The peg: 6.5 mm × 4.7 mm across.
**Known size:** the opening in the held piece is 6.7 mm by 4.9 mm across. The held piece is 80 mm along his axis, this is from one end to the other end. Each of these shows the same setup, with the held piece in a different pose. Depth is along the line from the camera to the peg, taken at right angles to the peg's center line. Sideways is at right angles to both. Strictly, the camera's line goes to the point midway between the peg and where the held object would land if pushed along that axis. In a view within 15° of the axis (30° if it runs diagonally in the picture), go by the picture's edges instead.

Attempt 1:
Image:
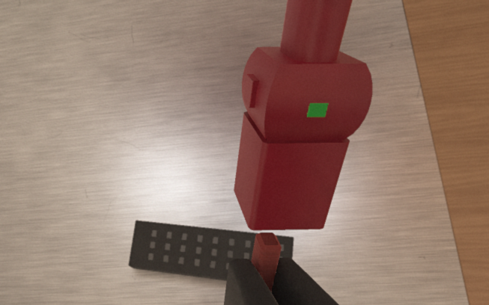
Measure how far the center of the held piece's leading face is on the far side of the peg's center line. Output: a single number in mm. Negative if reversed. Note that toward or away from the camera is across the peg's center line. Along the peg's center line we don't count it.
0.0
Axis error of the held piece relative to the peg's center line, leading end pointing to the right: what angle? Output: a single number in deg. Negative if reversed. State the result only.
0
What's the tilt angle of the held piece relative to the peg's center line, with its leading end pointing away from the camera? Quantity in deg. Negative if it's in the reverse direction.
0
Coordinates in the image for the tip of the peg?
(268, 238)

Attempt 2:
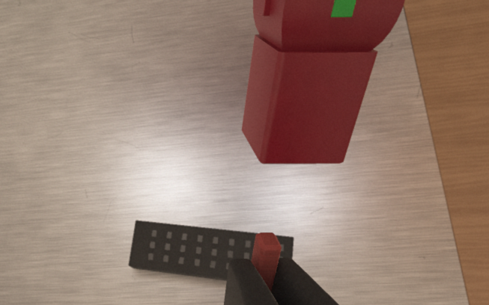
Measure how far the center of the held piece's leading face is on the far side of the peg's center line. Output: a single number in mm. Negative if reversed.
0.0
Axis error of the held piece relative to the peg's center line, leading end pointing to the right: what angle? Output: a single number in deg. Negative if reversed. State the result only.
-1
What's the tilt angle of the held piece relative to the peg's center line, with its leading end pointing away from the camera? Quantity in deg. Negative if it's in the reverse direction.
0
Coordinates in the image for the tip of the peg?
(268, 238)

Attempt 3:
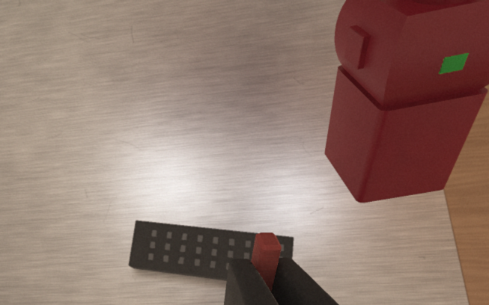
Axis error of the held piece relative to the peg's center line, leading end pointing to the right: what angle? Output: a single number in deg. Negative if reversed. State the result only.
4
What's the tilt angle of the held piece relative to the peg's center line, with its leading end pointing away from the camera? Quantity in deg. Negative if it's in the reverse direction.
13
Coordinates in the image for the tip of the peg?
(268, 238)

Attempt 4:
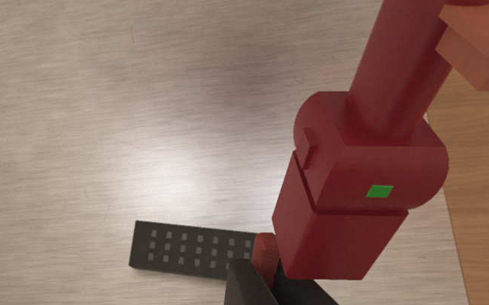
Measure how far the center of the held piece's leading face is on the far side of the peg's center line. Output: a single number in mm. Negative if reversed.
-3.5
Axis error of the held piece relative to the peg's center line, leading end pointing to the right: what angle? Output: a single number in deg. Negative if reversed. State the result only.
-5
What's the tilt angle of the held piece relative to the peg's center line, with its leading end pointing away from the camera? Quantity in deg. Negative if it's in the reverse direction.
13
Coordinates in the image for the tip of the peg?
(268, 238)

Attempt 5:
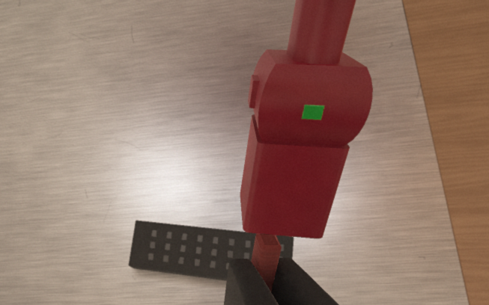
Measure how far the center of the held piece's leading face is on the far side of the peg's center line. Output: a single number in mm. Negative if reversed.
-2.0
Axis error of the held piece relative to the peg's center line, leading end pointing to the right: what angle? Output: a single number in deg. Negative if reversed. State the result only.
0
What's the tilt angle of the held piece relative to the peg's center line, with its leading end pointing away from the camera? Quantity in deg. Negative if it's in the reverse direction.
-2
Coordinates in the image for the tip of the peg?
(268, 238)

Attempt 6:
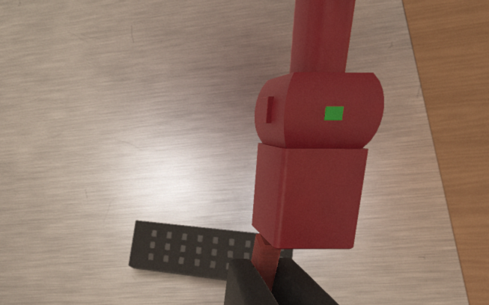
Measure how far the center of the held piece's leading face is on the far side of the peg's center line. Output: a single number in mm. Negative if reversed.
-4.5
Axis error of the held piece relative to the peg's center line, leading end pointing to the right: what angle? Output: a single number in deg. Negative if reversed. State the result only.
7
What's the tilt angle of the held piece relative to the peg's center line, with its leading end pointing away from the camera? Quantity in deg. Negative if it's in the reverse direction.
-18
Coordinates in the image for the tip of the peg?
(268, 238)

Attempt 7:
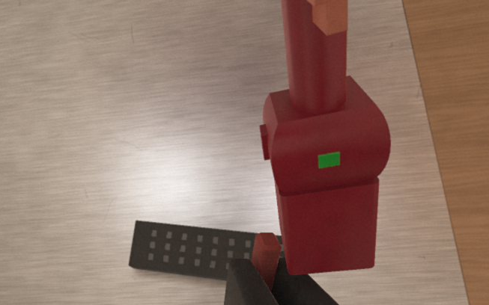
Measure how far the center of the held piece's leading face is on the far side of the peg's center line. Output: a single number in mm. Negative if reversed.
-3.5
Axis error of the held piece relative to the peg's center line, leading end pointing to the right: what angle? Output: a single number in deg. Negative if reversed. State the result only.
14
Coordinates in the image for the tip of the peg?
(268, 238)
